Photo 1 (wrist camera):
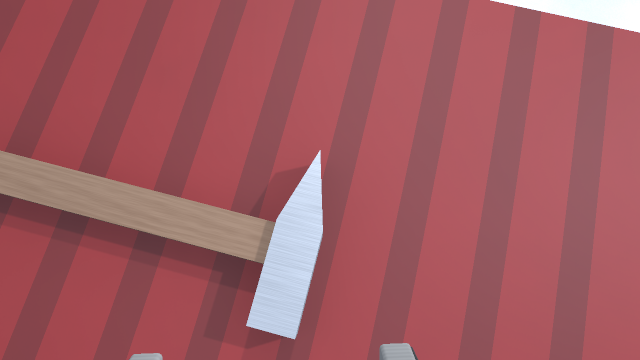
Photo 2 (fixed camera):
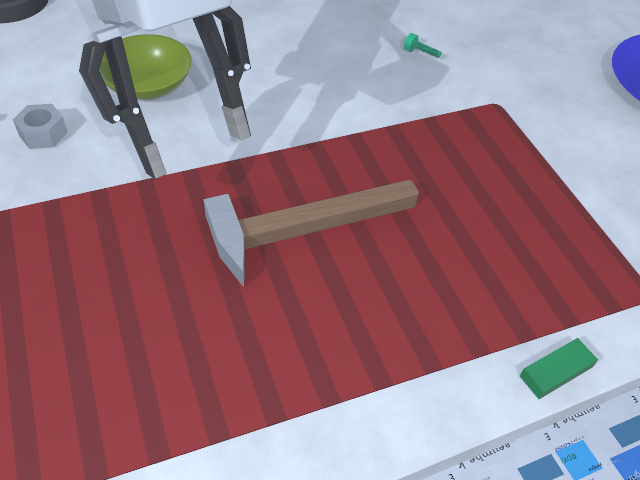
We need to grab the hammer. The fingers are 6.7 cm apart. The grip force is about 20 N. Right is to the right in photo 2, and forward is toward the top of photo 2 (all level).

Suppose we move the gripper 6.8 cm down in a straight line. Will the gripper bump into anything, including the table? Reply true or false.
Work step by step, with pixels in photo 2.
Path of the gripper's tip: [199, 154] to [206, 210]
Height above the table: 6.6 cm to -0.1 cm
After 6.4 cm, a finger hits the table at [241, 184].
Answer: true
